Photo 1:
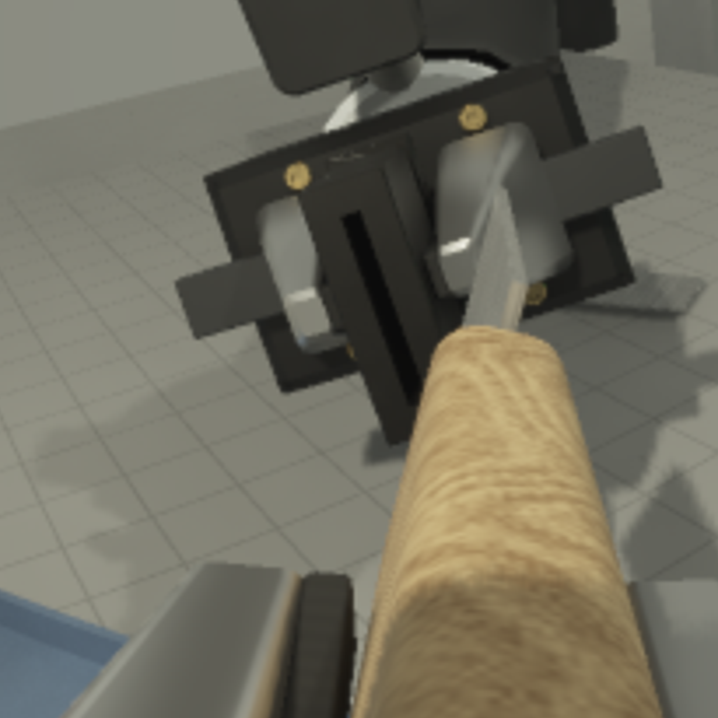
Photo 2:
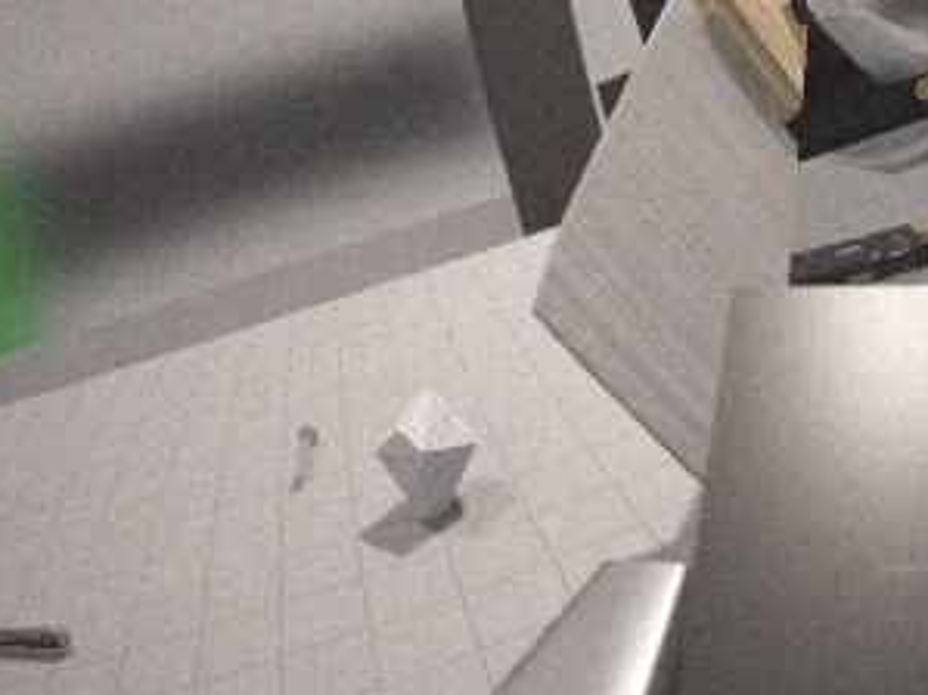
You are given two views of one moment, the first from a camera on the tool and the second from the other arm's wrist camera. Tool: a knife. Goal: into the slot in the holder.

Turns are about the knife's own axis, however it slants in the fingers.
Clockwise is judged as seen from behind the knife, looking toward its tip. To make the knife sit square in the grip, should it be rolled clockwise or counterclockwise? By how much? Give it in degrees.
Counterclockwise, 12°
